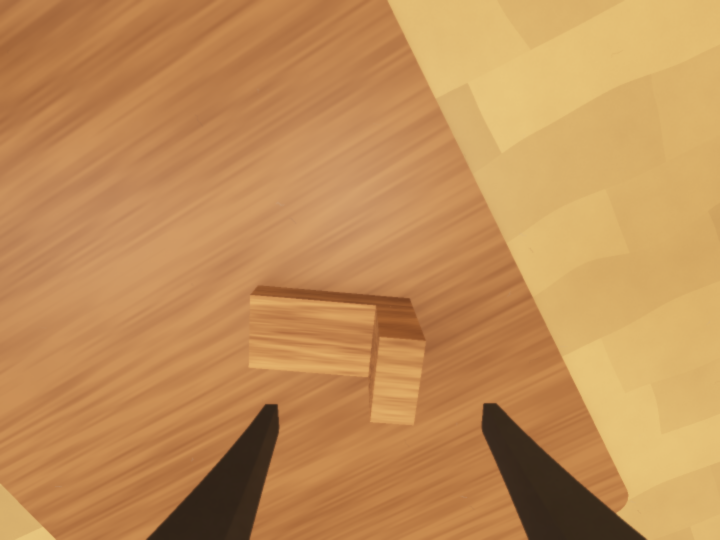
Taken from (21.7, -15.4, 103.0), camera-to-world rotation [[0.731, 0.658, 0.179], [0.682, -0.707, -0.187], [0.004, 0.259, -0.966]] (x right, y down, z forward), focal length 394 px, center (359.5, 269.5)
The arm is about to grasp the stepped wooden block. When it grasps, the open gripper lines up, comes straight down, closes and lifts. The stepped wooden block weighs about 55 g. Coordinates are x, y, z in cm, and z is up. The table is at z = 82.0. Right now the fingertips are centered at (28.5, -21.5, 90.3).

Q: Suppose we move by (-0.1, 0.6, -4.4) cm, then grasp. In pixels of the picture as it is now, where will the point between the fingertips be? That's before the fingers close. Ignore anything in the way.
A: (381, 350)

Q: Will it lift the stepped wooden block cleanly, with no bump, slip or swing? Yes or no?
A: Yes

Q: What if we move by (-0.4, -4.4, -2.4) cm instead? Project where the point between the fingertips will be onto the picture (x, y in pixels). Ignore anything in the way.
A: (303, 440)

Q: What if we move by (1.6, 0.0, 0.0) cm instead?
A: (411, 441)
